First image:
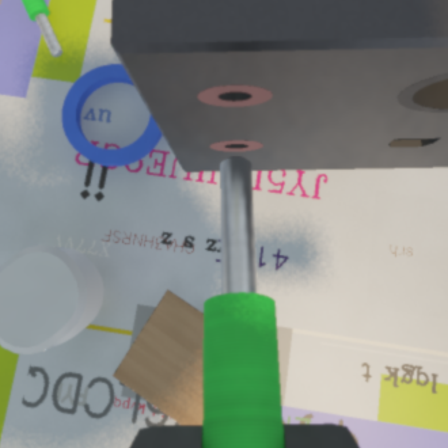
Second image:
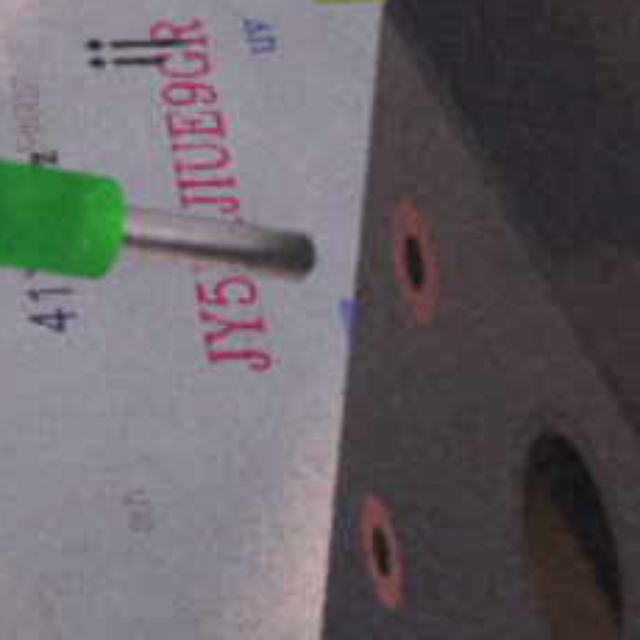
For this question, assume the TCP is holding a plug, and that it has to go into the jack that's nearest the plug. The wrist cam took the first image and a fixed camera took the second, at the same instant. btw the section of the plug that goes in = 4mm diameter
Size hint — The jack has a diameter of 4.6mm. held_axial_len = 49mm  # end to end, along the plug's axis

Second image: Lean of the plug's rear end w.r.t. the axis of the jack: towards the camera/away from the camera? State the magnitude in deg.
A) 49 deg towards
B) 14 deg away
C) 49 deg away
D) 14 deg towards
D
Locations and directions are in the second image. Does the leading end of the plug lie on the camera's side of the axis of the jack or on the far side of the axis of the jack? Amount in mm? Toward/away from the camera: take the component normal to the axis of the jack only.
Camera's side, 1.4 mm
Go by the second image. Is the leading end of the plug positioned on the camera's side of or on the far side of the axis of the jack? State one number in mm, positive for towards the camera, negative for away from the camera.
+1.4
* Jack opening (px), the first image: [235, 96]
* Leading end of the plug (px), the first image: [235, 161]
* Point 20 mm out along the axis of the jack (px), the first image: [237, 249]
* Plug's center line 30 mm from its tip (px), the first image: [242, 427]
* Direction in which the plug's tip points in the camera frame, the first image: [-0.02, -0.82, 0.57]
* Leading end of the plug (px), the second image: [307, 258]
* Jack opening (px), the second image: [414, 262]
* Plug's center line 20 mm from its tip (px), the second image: [77, 224]
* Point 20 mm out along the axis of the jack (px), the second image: [174, 299]
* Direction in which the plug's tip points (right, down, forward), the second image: [0.88, 0.17, 0.44]
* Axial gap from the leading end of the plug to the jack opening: 9.2 mm
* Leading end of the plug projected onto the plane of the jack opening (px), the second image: [417, 241]
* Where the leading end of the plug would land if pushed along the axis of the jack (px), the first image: [234, 91]
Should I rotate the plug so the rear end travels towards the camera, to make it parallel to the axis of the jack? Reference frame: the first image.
No
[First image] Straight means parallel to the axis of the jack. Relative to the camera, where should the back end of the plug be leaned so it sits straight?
Away from the camera
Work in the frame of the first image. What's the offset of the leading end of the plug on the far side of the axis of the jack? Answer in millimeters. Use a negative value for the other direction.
-2.1
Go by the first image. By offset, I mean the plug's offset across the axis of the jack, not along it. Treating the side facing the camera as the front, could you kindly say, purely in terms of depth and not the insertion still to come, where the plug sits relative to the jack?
In front of it
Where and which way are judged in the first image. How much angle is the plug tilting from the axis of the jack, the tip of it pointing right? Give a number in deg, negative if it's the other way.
0
